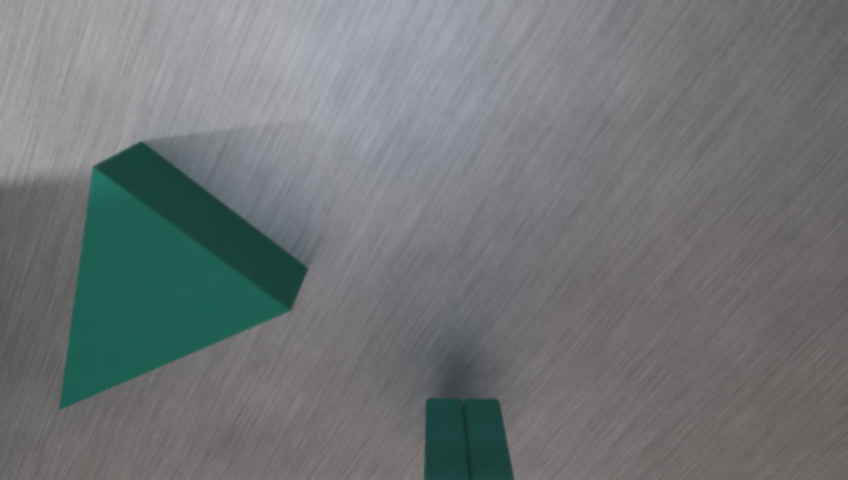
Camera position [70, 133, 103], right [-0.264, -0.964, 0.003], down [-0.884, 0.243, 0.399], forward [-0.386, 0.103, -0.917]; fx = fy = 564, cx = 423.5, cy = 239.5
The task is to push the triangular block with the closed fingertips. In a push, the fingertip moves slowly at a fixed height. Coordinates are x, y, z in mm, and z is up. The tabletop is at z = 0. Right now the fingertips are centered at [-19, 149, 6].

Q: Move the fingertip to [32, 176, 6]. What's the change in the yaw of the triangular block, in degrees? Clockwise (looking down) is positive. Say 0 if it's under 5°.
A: -36
